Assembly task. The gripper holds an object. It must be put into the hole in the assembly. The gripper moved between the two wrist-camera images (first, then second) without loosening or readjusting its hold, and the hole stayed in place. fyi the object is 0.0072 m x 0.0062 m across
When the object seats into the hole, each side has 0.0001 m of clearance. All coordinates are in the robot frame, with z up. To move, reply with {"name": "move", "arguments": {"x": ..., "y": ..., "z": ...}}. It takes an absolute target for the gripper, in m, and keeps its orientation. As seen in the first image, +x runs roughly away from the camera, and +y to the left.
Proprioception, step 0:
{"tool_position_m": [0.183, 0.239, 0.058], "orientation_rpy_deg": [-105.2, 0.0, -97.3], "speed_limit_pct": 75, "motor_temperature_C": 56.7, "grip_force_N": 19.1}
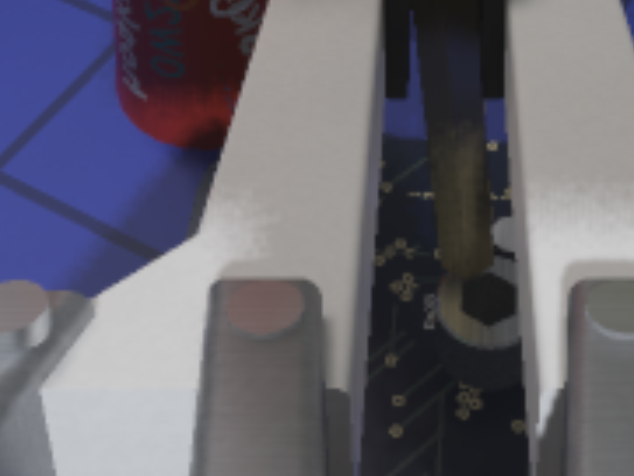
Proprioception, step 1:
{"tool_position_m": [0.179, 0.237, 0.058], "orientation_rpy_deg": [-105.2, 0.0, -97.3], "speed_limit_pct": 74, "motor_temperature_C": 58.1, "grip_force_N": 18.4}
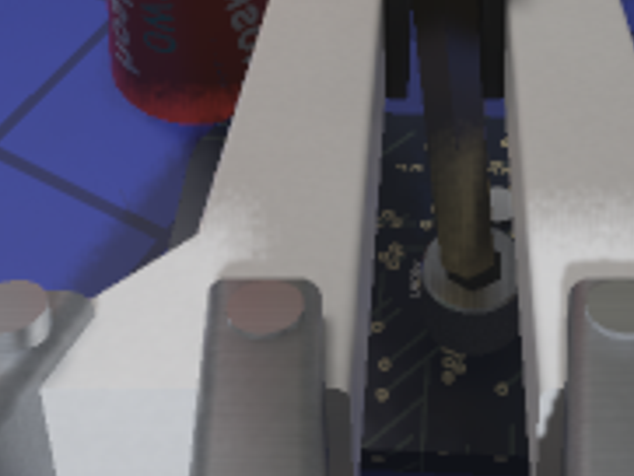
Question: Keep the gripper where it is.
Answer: {"name": "move", "arguments": {"x": 0.179, "y": 0.237, "z": 0.058}}
